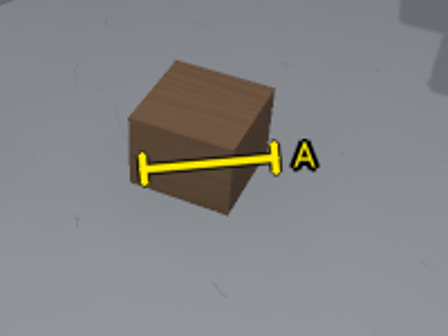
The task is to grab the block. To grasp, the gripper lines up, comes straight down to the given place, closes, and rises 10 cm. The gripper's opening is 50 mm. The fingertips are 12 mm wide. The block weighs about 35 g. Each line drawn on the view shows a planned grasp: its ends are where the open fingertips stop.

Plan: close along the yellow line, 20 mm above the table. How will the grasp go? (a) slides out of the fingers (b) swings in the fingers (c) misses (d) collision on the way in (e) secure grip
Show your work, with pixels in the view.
Open fingertips: (143, 169) and (274, 157)
Way in: clear.
The fingers overlap it by 13 mm from their tips.
They meet a corner or a slope.
That's too steep for friction to hold.
Answer: a
